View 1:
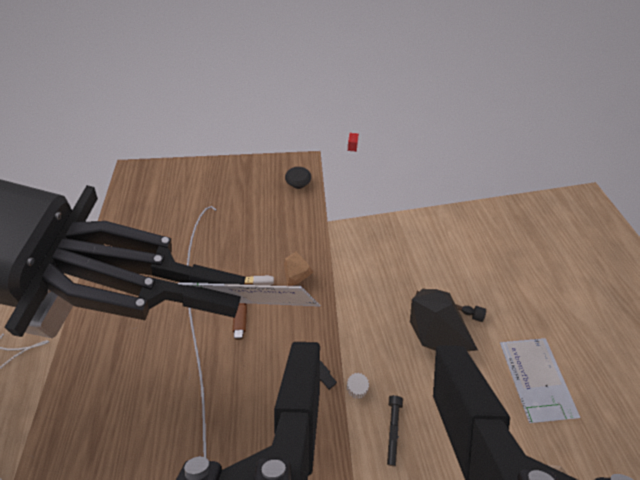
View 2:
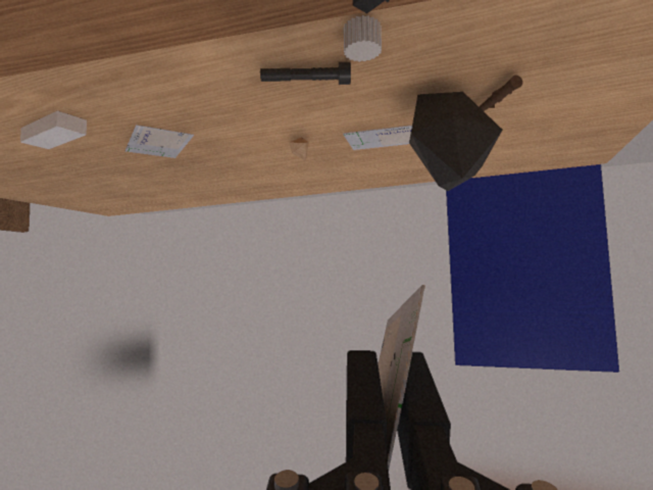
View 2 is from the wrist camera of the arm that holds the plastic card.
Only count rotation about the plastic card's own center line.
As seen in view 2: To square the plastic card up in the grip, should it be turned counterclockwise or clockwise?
counterclockwise
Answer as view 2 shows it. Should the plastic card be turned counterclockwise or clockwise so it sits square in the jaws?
counterclockwise
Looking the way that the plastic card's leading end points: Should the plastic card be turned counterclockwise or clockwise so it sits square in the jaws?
counterclockwise
